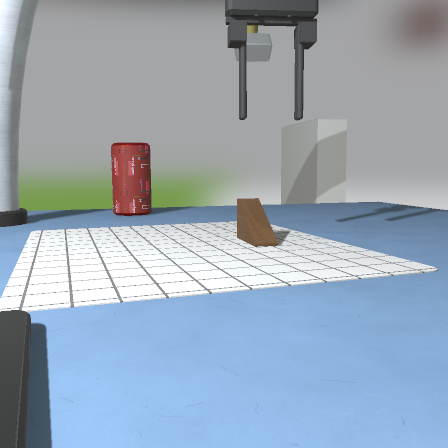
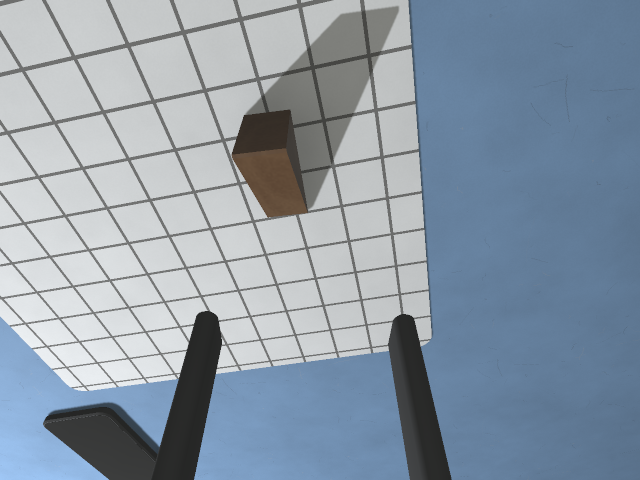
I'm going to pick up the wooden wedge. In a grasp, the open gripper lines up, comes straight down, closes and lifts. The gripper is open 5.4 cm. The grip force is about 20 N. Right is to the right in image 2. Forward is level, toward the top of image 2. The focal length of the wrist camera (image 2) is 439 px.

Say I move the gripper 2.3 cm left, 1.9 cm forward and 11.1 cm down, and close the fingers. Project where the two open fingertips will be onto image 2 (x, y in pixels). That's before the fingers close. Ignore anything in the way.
(206, 126) and (317, 129)

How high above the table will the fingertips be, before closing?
2.0 cm

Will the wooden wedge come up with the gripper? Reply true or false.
true
